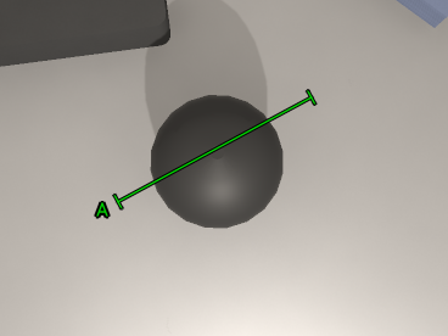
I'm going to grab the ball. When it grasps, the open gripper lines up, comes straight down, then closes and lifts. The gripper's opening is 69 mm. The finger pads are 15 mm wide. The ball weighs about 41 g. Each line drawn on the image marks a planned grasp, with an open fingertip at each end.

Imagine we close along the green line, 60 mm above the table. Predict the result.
The fingers miss it, and close on air.
